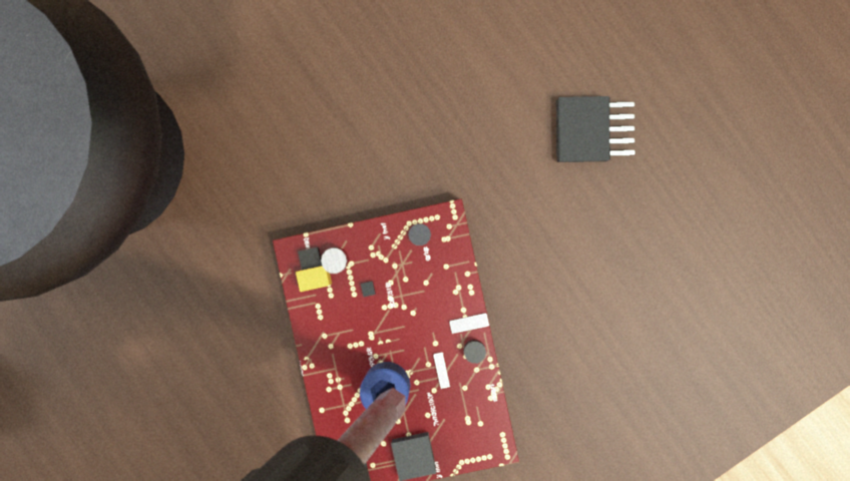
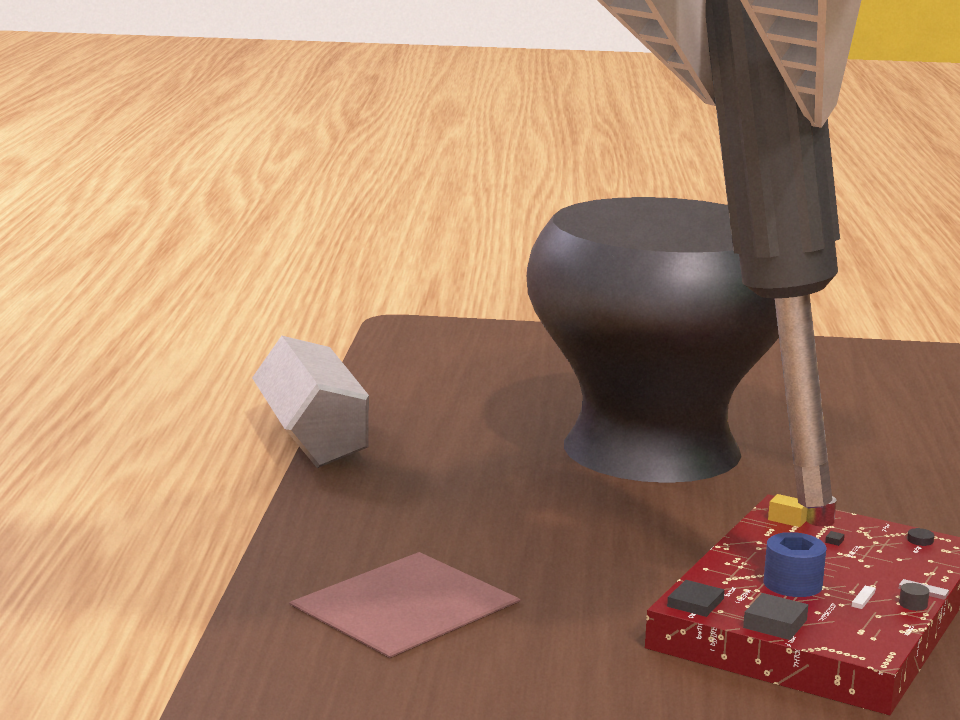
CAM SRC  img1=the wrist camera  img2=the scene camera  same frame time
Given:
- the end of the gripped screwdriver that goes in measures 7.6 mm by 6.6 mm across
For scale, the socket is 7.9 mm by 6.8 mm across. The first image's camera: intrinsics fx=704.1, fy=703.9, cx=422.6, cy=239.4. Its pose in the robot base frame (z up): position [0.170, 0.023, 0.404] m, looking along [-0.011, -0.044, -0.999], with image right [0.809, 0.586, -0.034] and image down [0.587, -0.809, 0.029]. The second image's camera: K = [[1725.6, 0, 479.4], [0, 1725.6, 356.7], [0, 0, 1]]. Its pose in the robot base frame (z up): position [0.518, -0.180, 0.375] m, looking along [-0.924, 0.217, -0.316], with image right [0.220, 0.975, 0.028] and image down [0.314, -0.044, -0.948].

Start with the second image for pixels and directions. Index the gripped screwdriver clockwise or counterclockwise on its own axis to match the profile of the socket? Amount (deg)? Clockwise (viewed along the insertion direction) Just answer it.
Counterclockwise, 13°
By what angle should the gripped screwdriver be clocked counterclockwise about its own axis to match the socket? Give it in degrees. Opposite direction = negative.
+13
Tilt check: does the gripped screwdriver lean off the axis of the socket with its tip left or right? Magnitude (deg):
Right, 11°
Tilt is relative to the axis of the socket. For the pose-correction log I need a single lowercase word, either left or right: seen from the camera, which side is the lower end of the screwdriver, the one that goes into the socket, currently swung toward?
right
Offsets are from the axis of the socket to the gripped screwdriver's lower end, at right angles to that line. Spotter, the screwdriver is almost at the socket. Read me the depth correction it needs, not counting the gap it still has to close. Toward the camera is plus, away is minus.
-1.2 mm
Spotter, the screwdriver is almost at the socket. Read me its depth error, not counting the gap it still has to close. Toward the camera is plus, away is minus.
+1.2 mm
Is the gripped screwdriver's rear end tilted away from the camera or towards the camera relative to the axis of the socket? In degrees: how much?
Away, 2°
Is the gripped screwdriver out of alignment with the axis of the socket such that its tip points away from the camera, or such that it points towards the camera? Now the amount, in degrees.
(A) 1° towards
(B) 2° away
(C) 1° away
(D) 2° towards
D
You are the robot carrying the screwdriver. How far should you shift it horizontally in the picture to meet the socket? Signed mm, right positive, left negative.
-3.3 mm
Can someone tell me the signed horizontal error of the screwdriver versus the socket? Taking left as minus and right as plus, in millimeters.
+3.3 mm
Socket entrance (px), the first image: [383, 393]
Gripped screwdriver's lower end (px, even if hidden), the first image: [393, 401]
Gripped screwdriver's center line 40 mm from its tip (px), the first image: [341, 462]
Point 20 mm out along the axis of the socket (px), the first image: [376, 413]
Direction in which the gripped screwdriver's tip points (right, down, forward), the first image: [0.22, -0.09, 0.97]
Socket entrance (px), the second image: [796, 543]
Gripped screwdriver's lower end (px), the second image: [815, 503]
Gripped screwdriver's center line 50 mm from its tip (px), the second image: [791, 287]
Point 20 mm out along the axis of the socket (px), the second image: [804, 462]
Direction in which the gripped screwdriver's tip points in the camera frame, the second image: [0.15, 0.96, 0.24]
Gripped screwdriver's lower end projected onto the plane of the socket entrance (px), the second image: [811, 547]
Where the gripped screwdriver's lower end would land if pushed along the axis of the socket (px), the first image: [396, 391]
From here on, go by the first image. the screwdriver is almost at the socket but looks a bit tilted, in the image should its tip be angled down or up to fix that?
its tip should be angled down.
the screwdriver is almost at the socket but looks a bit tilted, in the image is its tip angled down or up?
its tip is angled up.
